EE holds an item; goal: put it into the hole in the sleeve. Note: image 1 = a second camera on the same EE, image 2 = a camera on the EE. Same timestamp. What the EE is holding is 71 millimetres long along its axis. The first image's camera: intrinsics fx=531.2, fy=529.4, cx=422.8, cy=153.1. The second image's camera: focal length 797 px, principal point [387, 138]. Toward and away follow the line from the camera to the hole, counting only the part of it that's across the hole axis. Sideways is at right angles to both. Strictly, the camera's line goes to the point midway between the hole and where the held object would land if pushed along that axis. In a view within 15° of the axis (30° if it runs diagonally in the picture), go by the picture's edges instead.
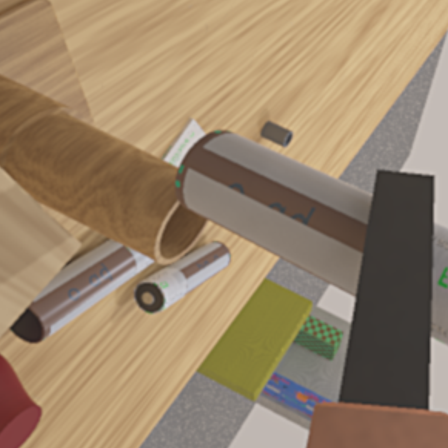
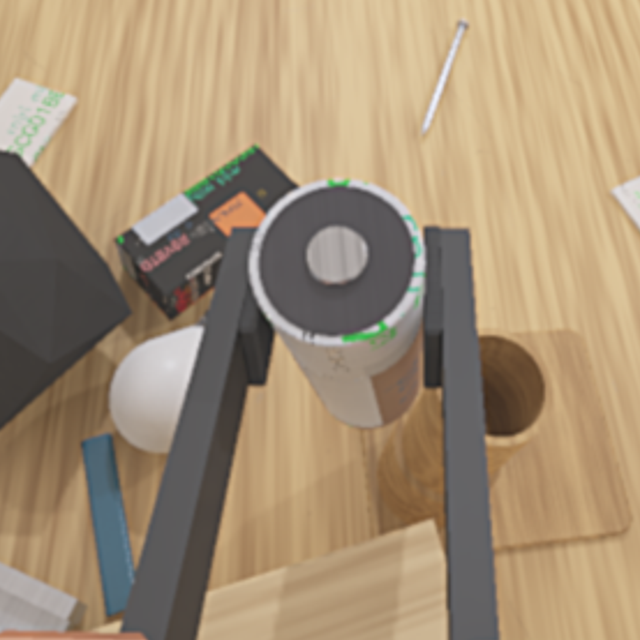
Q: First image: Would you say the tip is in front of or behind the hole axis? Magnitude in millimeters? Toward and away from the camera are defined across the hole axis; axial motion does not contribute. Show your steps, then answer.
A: The first image: tip at [209, 169], hole at [187, 222]
The second image: tip at [368, 373], hole at [495, 384]
Let g be the gap along the axis, d the offset away from the first image's camera, and s the offset downward in the first image
s ≈ -14.4 mm
In the first image it looks -2.2 mm out along the axis: 0.91 g + 0.41 d + 0.02 s = -2.2
In the second image it looks -14.2 mm out along the axis: 0.4 g + 0.88 d - 0.24 s = -14.2
Solving: g = 8.7 mm, d = -24.0 mm
=> In front, 24.0 mm
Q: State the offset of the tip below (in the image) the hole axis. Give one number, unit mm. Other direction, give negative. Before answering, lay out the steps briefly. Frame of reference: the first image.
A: Tip at [209, 169], hole at [187, 222]
Gap along the axis ≈ 8.9 mm
Pushed straight in, it lands at [178, 154]
Its miss has a component of 57.3 px toward the top of the picture
Scale that way ≈ 3.97 px/mm
Offset = 57.3 / 3.97 = 14.4 mm
=> -14.4
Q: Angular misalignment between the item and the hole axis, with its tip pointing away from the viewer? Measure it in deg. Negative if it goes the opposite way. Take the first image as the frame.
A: 13
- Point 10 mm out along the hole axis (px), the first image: [218, 238]
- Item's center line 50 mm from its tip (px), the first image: [388, 256]
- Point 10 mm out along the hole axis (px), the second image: [507, 368]
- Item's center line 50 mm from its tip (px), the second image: [349, 303]
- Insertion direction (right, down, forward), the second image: [-0.14, 0.57, 0.81]
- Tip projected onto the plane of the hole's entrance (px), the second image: [363, 387]
